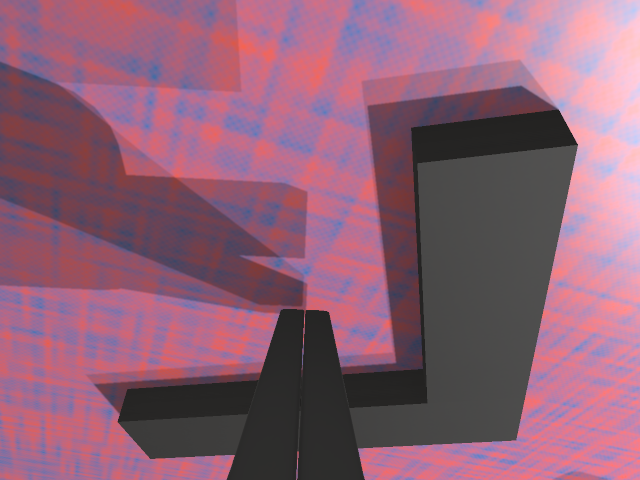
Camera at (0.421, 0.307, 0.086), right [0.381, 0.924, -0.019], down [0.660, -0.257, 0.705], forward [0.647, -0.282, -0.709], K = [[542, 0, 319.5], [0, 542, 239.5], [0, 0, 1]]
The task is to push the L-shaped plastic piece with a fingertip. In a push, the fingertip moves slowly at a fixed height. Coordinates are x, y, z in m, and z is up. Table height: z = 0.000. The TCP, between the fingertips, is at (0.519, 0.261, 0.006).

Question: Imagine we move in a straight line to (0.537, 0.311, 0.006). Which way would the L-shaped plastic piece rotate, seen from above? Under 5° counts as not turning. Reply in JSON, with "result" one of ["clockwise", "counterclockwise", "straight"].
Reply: {"result": "clockwise"}

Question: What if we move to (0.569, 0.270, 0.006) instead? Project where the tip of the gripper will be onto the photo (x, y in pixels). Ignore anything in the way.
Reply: (398, 409)

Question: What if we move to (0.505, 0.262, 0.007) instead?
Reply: (284, 293)
